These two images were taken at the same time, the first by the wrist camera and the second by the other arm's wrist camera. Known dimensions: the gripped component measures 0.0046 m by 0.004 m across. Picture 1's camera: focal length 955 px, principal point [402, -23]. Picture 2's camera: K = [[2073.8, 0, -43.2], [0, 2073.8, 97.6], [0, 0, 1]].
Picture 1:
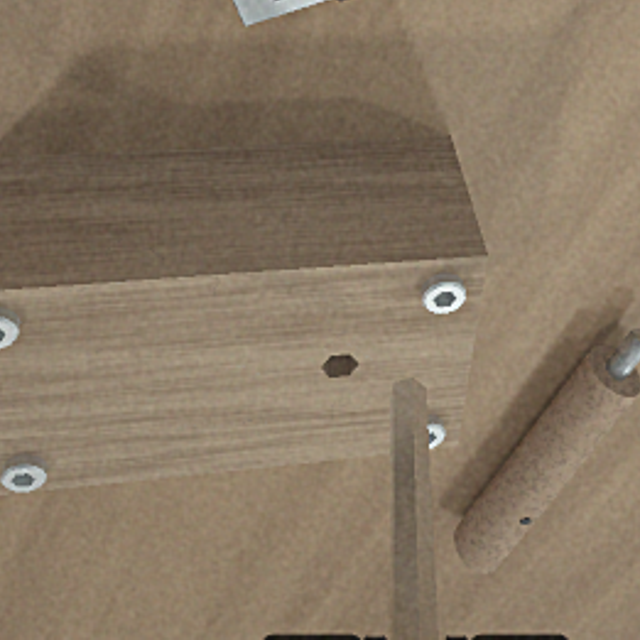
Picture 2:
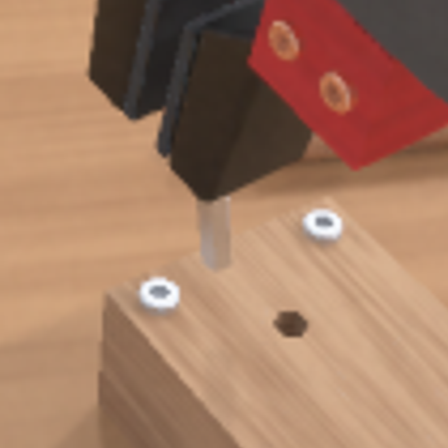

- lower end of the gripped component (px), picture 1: [408, 391]
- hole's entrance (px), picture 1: [339, 366]
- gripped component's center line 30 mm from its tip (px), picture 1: [413, 614]
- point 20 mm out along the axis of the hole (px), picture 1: [357, 511]
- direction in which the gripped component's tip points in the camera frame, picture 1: [-0.01, -0.26, 0.97]
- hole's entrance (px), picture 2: [290, 324]
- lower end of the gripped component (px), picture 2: [217, 258]
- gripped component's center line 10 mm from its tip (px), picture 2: [214, 221]
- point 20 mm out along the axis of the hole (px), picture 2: [306, 219]
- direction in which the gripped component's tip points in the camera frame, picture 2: [0.14, 0.55, 0.82]
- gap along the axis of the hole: 0.0111 m
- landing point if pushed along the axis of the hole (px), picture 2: [211, 315]
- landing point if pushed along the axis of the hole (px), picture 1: [394, 317]
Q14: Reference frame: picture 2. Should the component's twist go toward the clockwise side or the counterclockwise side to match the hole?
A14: clockwise
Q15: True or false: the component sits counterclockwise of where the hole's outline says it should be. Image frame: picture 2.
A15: True.
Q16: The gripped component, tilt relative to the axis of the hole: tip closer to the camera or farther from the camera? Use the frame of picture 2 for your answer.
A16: farther
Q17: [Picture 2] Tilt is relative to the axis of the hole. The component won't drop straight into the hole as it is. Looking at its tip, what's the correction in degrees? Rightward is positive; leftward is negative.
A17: -5°
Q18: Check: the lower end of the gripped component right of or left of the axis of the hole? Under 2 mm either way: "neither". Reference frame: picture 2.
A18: left
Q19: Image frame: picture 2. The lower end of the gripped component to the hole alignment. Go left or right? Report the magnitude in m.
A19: right, 0.0110 m
